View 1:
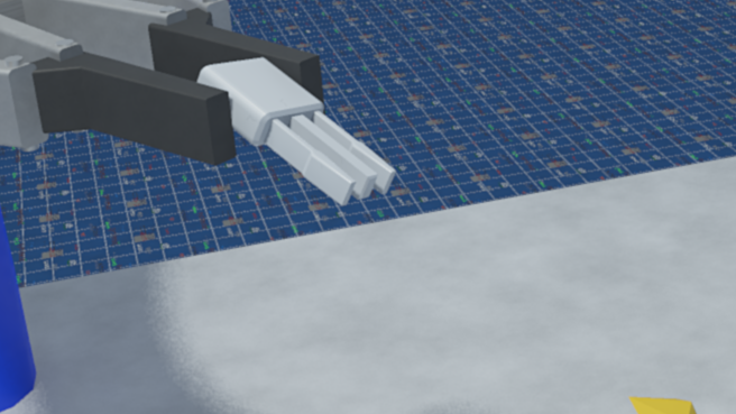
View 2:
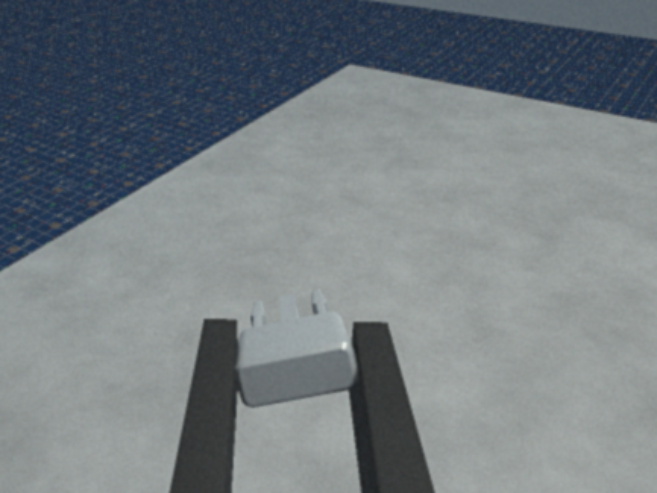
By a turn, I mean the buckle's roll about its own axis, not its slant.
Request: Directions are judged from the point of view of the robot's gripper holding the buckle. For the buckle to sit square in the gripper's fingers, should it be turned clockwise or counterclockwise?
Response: Clockwise
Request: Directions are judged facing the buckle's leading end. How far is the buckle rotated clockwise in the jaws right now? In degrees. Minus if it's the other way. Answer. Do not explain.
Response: 13
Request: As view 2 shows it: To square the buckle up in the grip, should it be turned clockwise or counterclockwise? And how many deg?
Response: Clockwise, 13°
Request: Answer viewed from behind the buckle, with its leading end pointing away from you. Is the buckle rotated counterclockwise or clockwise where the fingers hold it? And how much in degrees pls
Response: Counterclockwise, 13°
